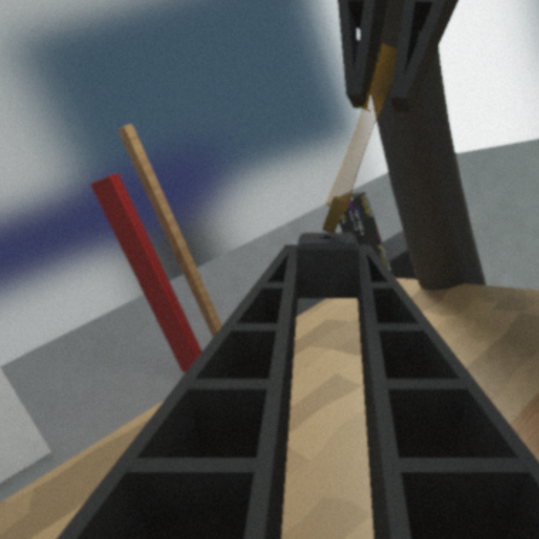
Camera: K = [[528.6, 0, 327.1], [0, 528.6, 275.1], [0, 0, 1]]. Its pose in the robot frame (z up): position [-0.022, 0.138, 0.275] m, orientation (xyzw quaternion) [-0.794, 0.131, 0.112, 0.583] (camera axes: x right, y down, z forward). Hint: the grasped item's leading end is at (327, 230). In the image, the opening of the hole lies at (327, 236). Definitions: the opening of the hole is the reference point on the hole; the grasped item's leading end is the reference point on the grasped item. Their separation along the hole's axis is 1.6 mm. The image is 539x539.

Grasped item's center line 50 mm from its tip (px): (388, 62)
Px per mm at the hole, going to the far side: 0.7
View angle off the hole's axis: 77.5°
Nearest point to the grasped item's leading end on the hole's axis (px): (327, 231)
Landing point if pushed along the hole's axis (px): (327, 235)

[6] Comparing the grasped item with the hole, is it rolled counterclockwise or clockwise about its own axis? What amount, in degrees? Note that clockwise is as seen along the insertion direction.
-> Unclear from this view: somewhere between 25.0° clockwise and 25.0° counterclockwise. A closer look or another angle would help.

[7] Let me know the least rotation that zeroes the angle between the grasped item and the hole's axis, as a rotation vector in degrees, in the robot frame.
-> [-5, -19, 2]

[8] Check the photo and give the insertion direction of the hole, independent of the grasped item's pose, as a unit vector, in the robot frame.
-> [-0.33, 0.00, -0.94]

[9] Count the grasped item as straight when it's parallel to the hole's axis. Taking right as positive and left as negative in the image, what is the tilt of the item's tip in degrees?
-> -19.3°

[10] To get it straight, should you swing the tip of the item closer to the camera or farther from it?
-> closer

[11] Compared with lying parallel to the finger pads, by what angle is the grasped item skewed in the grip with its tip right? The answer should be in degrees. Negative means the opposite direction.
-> -15.5

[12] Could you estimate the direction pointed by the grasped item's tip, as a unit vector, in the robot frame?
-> [-0.62, 0.09, -0.78]
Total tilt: 19.7°
